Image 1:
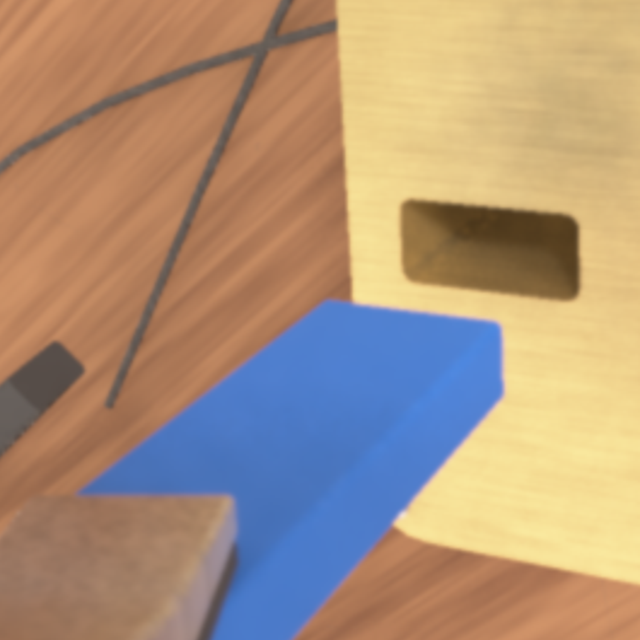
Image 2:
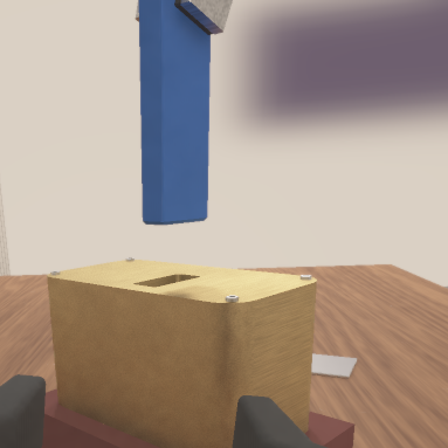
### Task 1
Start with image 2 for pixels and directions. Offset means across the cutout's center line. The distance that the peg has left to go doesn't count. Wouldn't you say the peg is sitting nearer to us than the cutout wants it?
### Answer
Yes
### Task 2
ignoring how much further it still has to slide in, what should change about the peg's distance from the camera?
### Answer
make it farther
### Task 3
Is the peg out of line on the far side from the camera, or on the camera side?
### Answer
On the camera side, 4.7 mm.
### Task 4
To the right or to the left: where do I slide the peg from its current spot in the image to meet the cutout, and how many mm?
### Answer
To the left, 3.4 mm
